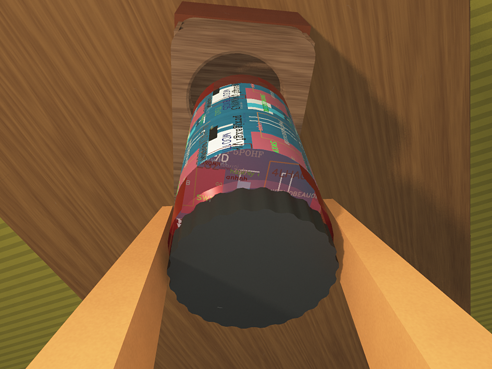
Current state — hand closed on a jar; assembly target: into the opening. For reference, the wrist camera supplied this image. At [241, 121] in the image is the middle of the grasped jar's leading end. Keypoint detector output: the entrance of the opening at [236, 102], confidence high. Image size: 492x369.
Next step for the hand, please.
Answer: It's lined up and straight, so guide it straight in.

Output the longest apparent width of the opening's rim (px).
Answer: 95 px

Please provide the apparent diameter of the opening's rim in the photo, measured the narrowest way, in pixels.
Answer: 90 px

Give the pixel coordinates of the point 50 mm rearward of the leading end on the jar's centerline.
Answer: [244, 159]

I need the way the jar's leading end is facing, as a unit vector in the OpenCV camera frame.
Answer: [-0.04, -0.56, 0.83]

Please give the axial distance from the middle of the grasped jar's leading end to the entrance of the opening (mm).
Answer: 39 mm

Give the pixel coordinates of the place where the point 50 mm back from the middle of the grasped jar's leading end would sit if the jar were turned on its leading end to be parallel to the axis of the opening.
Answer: [244, 160]

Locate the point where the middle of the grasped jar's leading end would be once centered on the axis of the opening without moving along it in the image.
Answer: [238, 124]

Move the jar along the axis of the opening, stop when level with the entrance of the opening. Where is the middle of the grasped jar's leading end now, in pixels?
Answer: [239, 100]
